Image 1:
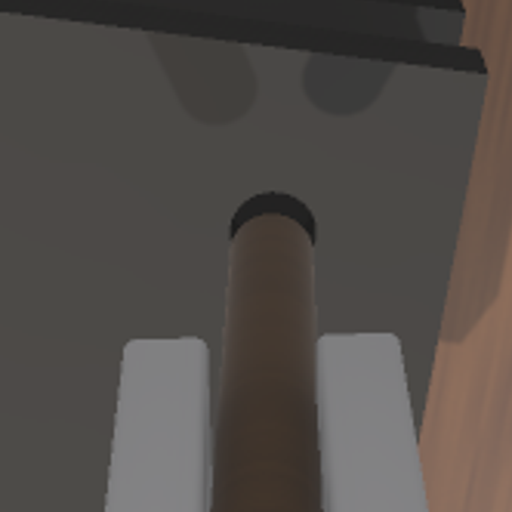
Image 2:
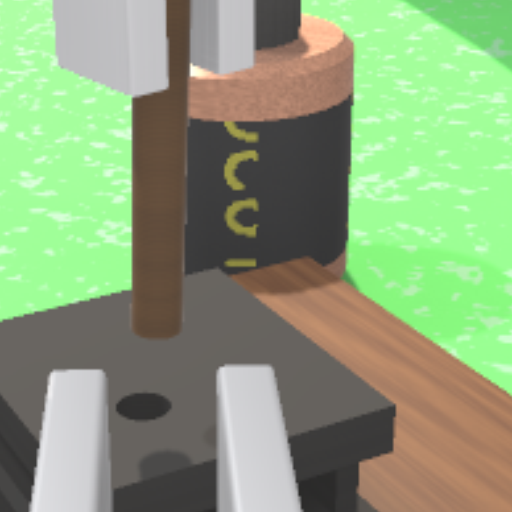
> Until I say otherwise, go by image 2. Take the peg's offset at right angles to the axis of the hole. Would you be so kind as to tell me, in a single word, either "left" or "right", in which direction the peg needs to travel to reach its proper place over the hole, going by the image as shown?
left

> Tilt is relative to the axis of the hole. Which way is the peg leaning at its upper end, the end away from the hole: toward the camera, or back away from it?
Toward the camera

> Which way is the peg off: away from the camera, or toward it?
toward

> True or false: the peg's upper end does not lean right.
false

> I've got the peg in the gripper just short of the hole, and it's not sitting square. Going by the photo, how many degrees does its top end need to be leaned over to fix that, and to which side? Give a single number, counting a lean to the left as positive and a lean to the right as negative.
3°
